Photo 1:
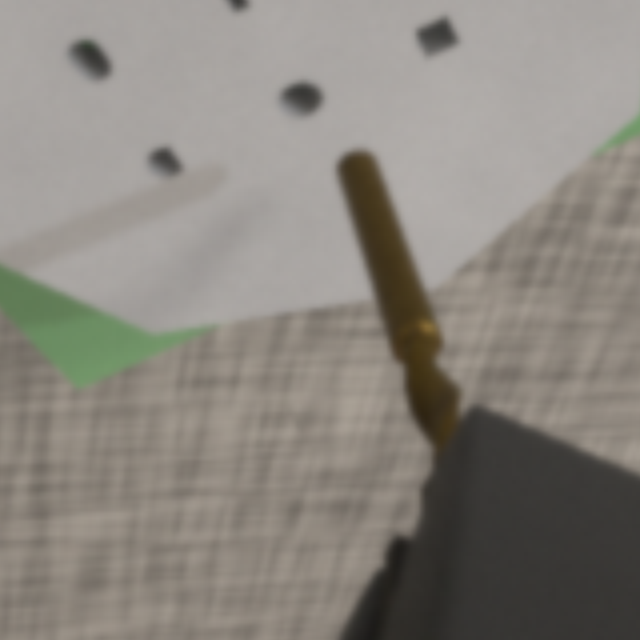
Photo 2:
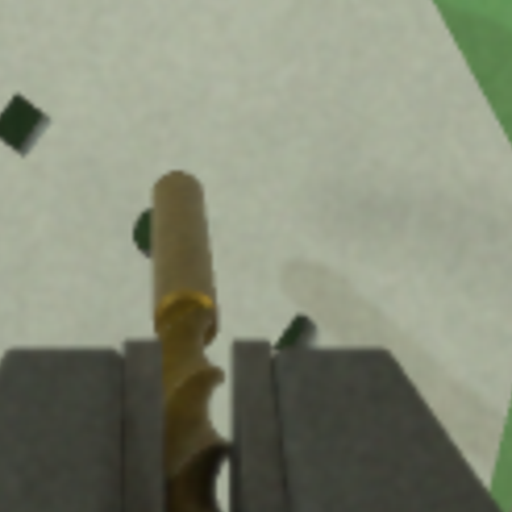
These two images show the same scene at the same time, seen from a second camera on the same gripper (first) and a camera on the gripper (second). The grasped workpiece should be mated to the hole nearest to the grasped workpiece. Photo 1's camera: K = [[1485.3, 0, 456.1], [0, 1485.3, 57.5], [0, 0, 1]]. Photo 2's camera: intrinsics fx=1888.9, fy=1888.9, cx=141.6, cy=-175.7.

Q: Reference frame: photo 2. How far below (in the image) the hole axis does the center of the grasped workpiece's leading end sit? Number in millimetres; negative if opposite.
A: -3.5
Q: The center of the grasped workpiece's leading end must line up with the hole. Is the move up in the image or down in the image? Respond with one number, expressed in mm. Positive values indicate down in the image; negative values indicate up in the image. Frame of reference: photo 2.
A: 3.5
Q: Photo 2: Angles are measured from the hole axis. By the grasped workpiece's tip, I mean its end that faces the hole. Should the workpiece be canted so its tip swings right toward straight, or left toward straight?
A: Left
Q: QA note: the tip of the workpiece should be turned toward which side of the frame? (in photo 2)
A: Left
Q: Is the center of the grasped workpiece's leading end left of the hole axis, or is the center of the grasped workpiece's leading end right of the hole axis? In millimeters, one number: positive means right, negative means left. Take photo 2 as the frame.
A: -0.4
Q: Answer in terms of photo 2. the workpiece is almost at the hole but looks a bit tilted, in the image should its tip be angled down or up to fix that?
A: its tip should be angled down.
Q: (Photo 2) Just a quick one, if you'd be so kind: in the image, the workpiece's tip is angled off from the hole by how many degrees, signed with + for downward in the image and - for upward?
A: -7°
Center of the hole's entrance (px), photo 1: (300,100)
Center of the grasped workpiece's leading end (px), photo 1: (357,166)
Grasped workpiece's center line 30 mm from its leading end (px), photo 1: (438,406)
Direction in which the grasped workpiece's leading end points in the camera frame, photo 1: [-0.22, -0.41, 0.89]
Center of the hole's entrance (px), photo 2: (159,233)
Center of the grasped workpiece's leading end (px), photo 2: (177,195)
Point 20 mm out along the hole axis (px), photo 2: (232,290)
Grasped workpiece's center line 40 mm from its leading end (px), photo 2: (195,451)
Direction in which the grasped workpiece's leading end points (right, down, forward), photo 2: [0.00, -0.07, 1.00]
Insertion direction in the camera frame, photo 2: [-0.20, 0.05, 0.98]
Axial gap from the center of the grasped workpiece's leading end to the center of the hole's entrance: 7.1 mm
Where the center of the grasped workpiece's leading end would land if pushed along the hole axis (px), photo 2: (154,180)
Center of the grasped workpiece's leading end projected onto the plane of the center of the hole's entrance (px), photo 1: (340,108)
